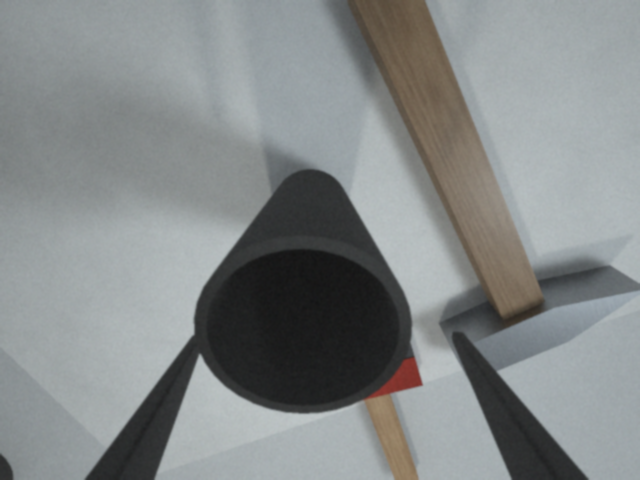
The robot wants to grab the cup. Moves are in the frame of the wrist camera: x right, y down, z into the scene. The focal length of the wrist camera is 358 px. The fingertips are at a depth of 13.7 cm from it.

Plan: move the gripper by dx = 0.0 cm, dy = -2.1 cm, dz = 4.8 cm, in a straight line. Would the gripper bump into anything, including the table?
No.

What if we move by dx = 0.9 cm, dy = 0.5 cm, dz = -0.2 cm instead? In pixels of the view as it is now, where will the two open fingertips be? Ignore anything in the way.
(225, 353) and (477, 351)

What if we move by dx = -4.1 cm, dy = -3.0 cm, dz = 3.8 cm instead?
(145, 255) and (339, 253)

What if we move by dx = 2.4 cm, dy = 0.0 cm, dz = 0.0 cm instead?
(267, 337) and (515, 335)

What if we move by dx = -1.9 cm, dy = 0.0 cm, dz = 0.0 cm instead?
(154, 337) and (402, 334)

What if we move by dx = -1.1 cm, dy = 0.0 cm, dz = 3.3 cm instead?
(203, 318) and (403, 316)

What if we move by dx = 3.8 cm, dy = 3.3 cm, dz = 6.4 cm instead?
(308, 365) and (477, 363)

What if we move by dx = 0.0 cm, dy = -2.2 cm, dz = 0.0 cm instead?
(203, 278) and (451, 276)
